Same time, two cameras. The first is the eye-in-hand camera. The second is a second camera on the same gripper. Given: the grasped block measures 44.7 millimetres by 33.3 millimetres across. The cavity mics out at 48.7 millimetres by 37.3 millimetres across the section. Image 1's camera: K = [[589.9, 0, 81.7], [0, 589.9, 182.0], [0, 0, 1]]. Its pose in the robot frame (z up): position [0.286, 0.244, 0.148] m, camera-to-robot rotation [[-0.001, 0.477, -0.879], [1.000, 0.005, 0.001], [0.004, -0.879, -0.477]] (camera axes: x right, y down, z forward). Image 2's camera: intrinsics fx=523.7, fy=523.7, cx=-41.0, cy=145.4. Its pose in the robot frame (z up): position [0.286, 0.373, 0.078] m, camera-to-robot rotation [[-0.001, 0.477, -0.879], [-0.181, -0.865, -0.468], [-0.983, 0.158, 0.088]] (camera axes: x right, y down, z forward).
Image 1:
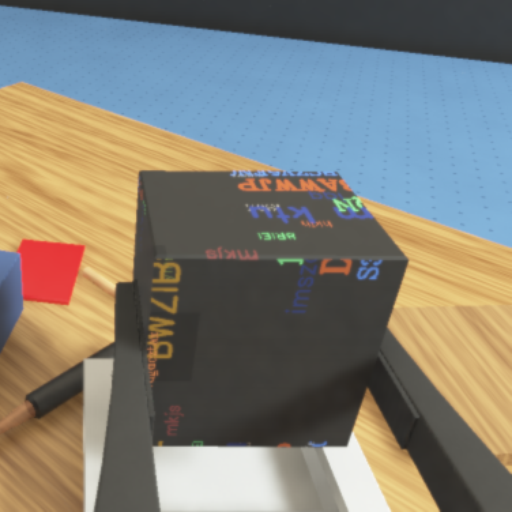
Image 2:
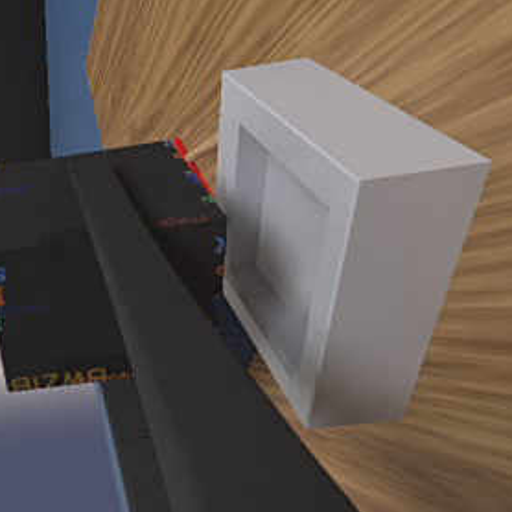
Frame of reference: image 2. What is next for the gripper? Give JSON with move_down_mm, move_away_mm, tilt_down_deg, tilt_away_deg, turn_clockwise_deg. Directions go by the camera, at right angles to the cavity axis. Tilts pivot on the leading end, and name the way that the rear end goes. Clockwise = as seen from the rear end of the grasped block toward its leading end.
{"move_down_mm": 1.2, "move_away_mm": 0.0, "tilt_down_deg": 0, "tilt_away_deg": 0, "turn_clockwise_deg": 0}
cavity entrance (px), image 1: x=216, y=436
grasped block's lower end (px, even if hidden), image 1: x=226, y=388
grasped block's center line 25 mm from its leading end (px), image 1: x=240, y=307
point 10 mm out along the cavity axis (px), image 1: x=220, y=408
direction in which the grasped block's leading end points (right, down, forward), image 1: [-0.01, 0.88, 0.48]
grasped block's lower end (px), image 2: x=193, y=250
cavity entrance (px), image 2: x=262, y=245
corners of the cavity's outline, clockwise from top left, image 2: x=233, y=123, x=323, y=209, x=293, y=378, x=223, y=268
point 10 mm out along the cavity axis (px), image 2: x=220, y=251
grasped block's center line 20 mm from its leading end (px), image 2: x=111, y=261
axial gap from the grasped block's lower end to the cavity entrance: 16 mm
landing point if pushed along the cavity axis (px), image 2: x=260, y=240
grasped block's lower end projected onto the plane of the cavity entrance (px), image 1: x=219, y=433
